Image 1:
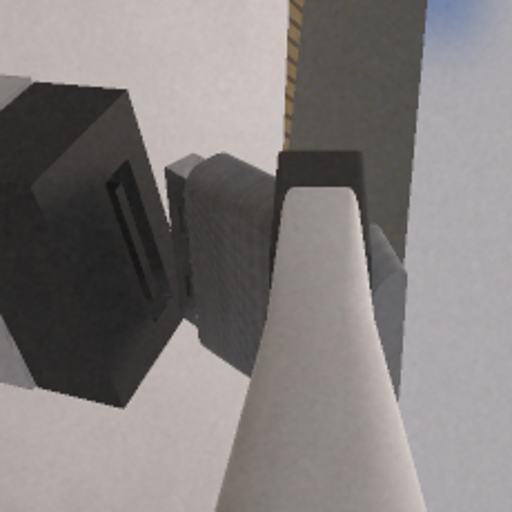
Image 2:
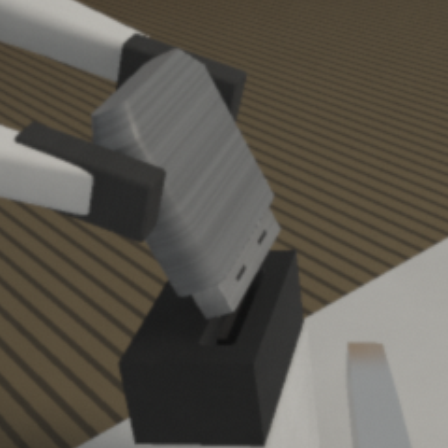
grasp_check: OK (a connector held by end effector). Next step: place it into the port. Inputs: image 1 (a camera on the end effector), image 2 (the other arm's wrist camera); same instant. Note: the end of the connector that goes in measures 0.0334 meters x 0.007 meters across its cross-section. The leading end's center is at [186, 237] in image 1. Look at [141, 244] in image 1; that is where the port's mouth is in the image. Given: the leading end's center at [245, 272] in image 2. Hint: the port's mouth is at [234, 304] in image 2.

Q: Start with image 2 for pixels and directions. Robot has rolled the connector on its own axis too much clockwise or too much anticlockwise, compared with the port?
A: clockwise
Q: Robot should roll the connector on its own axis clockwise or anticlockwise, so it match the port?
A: anticlockwise
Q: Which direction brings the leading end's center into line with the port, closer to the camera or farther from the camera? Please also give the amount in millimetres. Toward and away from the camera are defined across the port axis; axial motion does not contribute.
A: farther, 1 mm
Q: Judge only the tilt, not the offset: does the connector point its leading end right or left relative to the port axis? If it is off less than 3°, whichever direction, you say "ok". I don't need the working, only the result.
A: right
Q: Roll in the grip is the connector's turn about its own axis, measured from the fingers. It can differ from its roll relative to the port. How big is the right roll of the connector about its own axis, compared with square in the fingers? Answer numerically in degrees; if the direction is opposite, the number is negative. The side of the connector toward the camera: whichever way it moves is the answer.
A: 0
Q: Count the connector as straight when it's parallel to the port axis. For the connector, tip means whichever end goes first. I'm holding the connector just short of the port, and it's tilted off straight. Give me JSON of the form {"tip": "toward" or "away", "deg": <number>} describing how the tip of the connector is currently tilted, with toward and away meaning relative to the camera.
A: {"tip": "toward", "deg": 3}
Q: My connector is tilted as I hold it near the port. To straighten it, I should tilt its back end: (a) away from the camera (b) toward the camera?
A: b
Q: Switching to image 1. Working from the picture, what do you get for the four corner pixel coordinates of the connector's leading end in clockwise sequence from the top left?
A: [162, 166], [193, 151], [207, 299], [180, 316]
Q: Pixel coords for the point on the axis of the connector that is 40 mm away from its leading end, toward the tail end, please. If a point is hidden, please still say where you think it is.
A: [355, 336]
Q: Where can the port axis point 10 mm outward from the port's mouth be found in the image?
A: [189, 252]
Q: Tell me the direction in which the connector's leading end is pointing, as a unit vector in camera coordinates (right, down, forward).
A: [-0.75, -0.35, 0.56]
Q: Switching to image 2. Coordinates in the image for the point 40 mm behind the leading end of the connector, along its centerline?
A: [152, 107]
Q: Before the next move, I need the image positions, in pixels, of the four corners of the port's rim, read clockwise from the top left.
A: [234, 270], [266, 269], [234, 344], [198, 344]
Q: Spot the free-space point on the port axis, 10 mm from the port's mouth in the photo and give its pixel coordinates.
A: [228, 263]
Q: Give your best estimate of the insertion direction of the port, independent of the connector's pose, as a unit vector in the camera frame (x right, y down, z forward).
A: [0.10, 0.88, 0.46]
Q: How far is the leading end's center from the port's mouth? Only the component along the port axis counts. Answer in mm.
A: 8 mm
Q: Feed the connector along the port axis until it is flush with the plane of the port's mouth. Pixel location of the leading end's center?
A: [250, 304]
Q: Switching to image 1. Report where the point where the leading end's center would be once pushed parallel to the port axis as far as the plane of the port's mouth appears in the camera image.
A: [150, 232]
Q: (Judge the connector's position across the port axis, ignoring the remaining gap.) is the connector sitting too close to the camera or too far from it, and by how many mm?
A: too far from the camera, 2 mm
